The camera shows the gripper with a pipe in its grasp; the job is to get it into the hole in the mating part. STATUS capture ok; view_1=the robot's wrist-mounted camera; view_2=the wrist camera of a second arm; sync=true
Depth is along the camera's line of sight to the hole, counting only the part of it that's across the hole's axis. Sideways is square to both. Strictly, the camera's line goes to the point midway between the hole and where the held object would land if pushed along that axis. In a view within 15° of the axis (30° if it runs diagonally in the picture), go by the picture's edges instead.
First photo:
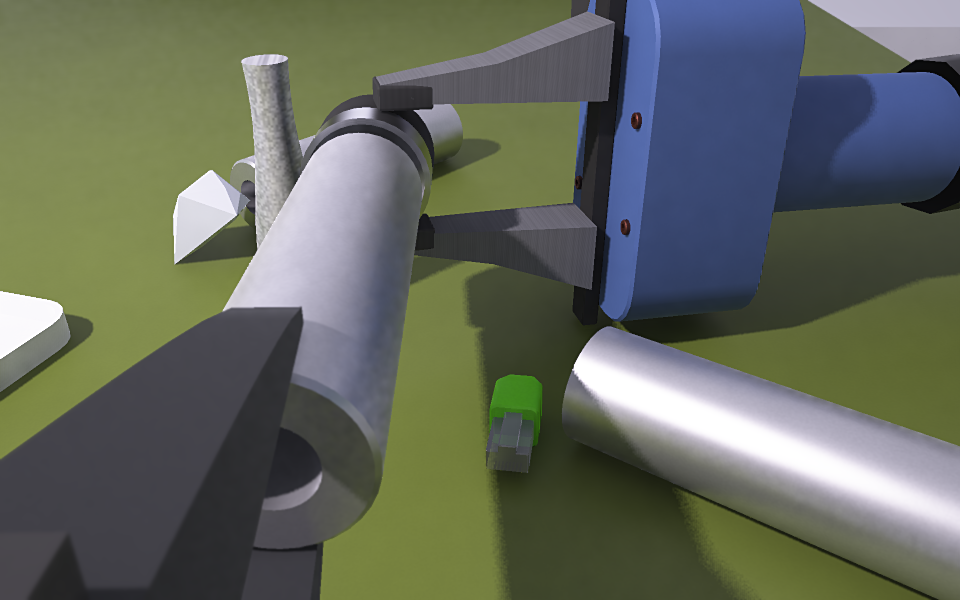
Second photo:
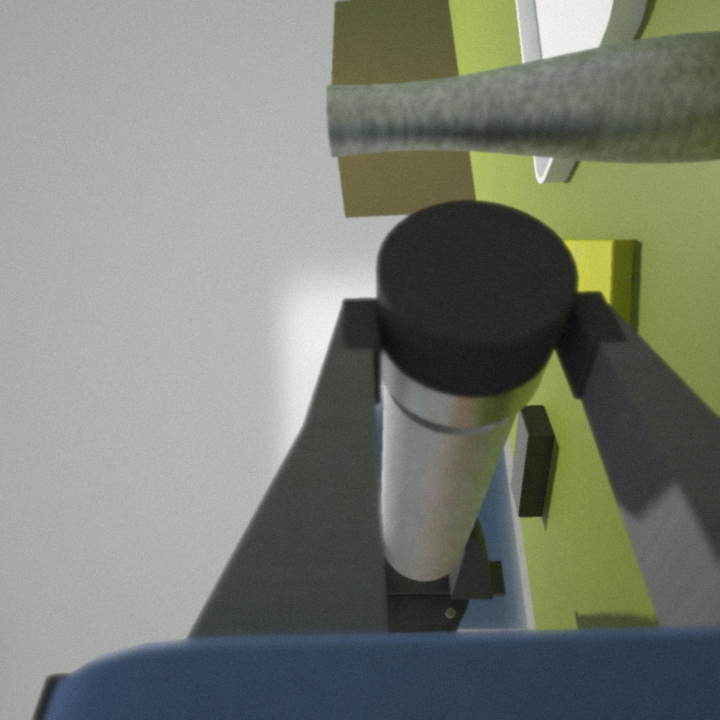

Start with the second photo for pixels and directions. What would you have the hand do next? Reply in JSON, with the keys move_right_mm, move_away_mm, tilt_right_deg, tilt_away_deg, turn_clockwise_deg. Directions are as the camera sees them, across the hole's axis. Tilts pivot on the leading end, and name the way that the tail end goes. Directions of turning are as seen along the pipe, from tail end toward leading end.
{"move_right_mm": 0.0, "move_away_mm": 0.0, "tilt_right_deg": 0, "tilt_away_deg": 0, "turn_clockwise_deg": 0}
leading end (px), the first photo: (362, 191)
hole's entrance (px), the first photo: (365, 182)
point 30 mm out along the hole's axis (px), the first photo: (352, 220)
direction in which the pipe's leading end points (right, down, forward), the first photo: [-0.02, -0.46, 0.89]
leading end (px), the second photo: (454, 372)
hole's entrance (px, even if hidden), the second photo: (458, 354)
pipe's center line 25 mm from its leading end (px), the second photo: (445, 422)
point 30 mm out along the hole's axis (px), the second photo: (445, 418)
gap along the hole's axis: 8 mm
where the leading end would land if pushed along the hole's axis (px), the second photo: (458, 354)
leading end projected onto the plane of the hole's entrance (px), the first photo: (365, 182)
